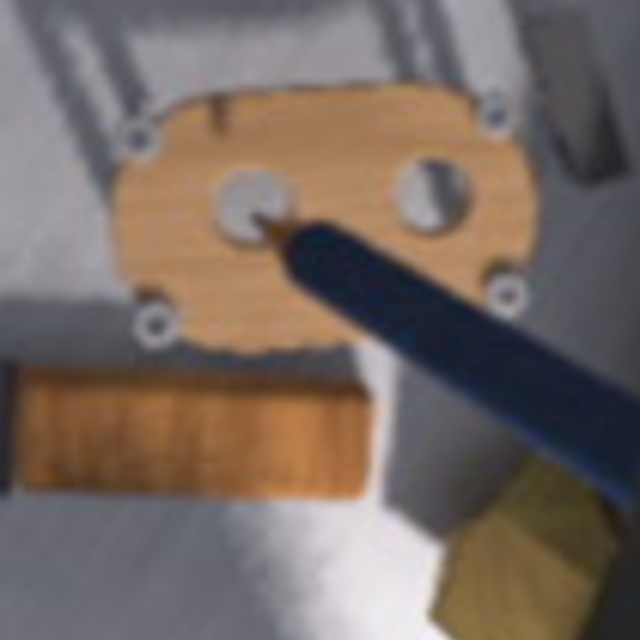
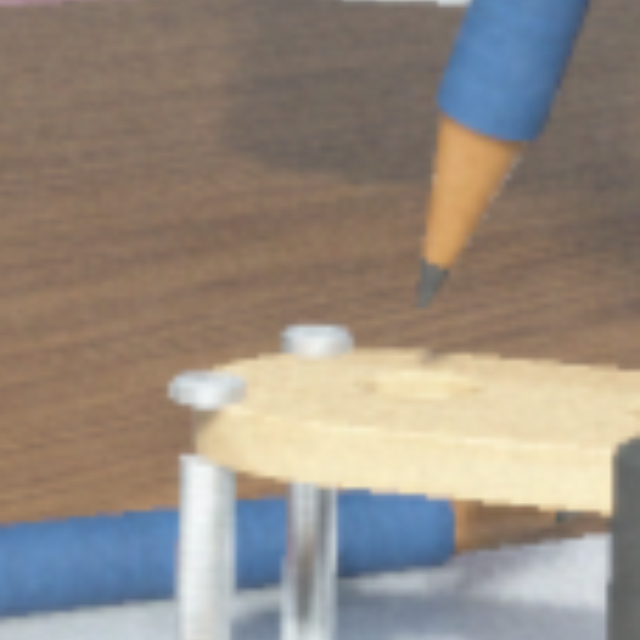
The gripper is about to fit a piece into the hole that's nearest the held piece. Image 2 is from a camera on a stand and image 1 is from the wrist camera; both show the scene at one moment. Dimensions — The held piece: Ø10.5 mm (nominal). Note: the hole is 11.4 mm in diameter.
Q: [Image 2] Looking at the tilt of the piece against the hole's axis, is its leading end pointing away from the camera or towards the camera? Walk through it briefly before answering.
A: If it were straight, the piece would be seen about 80° from end-on
It's seen about 65° from end-on
Its back end leans 80 - 65 = 15° towards the camera, so its leading end points away from the camera
Answer: away
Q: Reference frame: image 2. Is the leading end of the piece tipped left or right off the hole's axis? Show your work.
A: Leading end at (421, 306)
20 mm back along its center line: (486, 124)
If it were straight, that would be at (428, 99)
The difference has a component of 58.0 px right
At about 10.77 px/mm, that's 58.0 / 10.77 = 5.4 mm
Its back end leans asin(5.4 / 20) = 16° that way, so its leading end points left
Answer: left
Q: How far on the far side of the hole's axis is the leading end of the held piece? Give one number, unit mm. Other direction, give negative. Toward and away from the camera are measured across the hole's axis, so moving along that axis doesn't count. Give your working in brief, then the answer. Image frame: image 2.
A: Leading end at (421, 306), hole at (421, 384)
Gap along the axis ≈ 7.8 mm
Pushed straight in, it lands at (419, 385)
Its miss has a component of 0.6 px towards the camera
Scale that way ≈ 2.05 px/mm
Offset = 0.6 / 2.05 = 0.3 mm
Answer: -0.3
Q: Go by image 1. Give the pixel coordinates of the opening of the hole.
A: (251, 208)
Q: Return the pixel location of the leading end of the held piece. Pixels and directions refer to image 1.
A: (253, 216)
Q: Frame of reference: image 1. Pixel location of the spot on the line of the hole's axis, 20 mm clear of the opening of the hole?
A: (258, 225)
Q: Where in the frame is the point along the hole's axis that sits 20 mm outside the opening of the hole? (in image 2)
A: (427, 179)
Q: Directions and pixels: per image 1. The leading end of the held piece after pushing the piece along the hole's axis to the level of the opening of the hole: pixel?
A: (251, 210)
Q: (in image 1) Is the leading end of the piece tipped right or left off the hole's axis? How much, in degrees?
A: left, 20 degrees
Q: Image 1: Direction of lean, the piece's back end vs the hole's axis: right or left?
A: right
